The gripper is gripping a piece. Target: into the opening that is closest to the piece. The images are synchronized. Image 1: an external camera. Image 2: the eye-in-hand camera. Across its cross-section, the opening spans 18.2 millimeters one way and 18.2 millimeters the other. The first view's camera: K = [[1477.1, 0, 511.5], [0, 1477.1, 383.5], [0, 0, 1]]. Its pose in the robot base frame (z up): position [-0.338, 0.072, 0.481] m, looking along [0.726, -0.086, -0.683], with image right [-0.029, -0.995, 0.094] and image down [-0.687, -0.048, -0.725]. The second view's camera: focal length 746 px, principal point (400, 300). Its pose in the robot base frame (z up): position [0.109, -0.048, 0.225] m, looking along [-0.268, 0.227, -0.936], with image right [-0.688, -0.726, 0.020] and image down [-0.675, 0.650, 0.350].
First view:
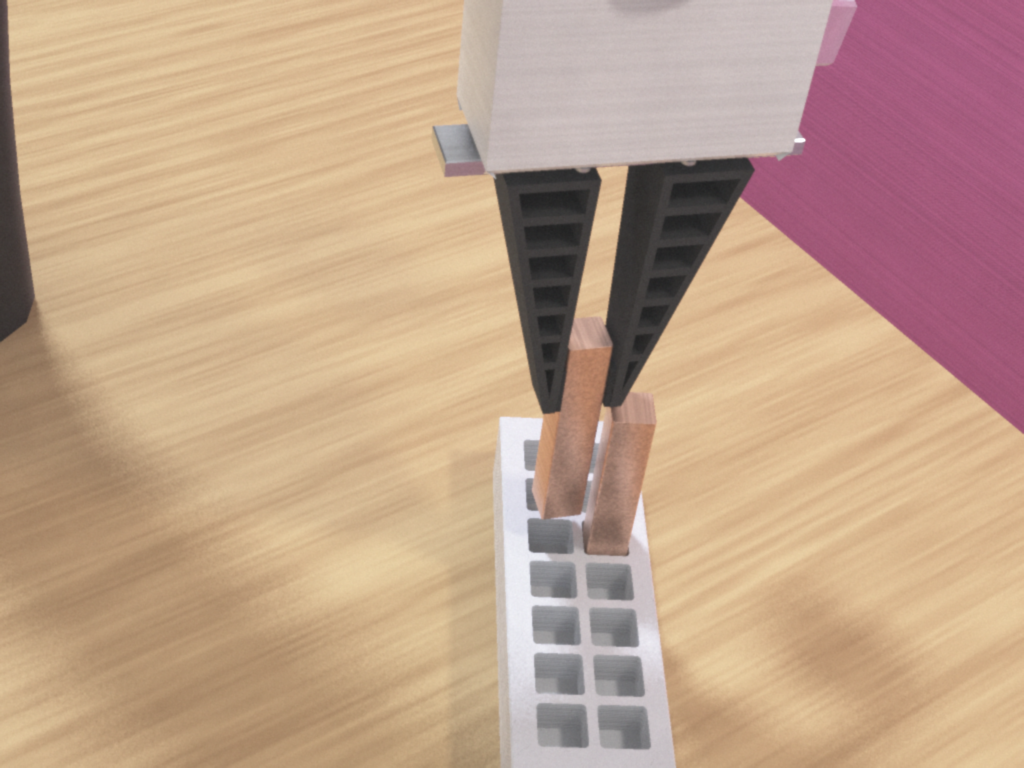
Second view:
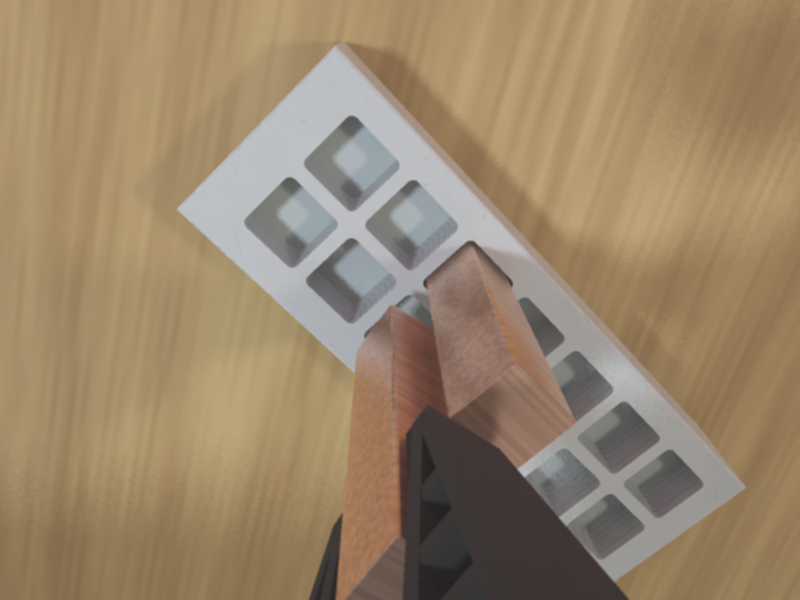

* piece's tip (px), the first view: (556, 502)
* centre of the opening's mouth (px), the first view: (550, 535)
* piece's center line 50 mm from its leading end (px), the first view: (571, 411)
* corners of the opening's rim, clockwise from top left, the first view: (526, 517), (571, 519), (574, 554), (528, 552)
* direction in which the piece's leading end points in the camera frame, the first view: [-0.09, 0.72, 0.68]
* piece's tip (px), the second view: (399, 345)
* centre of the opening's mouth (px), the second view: (408, 336)
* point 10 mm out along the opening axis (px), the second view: (409, 351)
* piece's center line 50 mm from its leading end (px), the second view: (404, 451)
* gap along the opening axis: 14.8 mm
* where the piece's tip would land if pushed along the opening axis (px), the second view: (398, 322)
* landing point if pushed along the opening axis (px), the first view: (552, 526)
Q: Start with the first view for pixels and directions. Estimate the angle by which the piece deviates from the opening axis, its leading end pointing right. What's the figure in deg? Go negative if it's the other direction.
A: 0.0
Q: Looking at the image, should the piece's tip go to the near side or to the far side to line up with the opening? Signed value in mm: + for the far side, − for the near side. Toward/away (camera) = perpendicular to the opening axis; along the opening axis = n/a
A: -4.8
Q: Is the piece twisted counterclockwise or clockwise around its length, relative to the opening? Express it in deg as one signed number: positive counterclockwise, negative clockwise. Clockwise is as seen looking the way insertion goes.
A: 12.0
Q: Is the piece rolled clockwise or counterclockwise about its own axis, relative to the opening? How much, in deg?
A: counterclockwise, 12.0°
